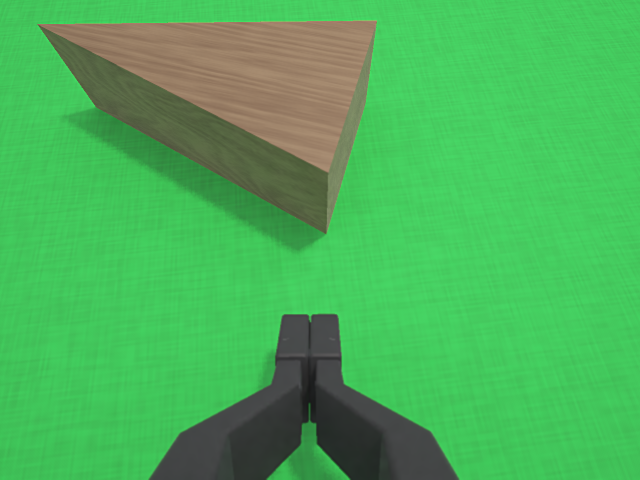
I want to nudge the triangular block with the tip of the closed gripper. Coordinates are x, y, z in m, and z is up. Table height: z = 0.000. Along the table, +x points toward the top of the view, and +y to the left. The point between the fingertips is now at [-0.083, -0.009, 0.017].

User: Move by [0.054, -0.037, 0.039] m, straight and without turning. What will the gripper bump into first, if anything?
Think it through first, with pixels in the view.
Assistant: Path of the gripper's tip: [310, 345] to [452, 101]
Height above the table: 0.017 m to 0.056 m
Nothing is in the way.
Answer: Nothing
